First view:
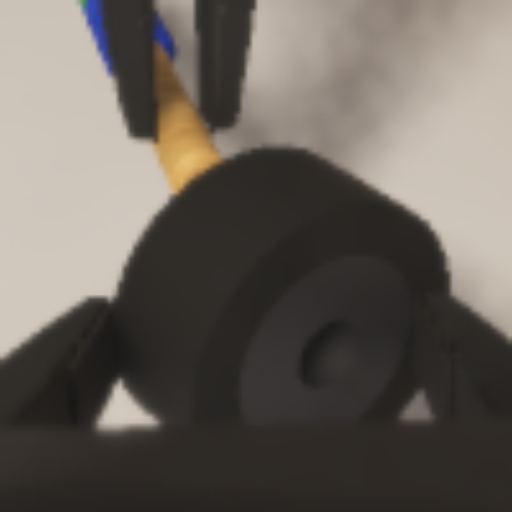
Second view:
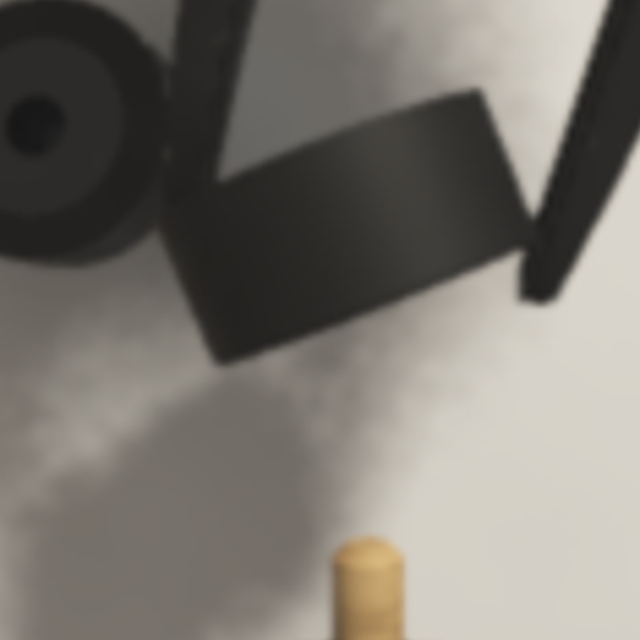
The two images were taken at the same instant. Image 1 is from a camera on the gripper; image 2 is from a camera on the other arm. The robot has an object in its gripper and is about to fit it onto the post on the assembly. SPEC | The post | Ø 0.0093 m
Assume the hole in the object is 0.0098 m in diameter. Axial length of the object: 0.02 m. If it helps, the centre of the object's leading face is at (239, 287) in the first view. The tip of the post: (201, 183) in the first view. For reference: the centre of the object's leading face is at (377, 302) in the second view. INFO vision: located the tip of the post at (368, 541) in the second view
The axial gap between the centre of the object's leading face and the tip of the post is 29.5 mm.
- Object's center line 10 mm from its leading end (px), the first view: (283, 320)
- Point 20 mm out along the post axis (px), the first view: (231, 246)
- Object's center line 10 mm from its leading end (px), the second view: (346, 226)
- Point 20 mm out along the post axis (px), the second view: (367, 381)
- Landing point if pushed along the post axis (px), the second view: (378, 540)
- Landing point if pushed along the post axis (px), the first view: (193, 189)

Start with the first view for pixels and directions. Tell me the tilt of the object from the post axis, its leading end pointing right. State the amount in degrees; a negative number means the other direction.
-20

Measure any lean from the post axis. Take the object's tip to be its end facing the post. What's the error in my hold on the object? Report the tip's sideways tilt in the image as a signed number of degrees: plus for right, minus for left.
-20°

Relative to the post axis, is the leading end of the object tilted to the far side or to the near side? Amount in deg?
8 degrees to the near side

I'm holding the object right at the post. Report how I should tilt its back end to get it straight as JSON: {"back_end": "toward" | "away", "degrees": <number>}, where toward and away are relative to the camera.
{"back_end": "toward", "degrees": 8}

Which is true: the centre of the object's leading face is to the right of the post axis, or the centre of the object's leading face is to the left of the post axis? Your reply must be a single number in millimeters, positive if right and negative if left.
-1.5

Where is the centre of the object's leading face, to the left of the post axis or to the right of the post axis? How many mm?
1.5 mm left
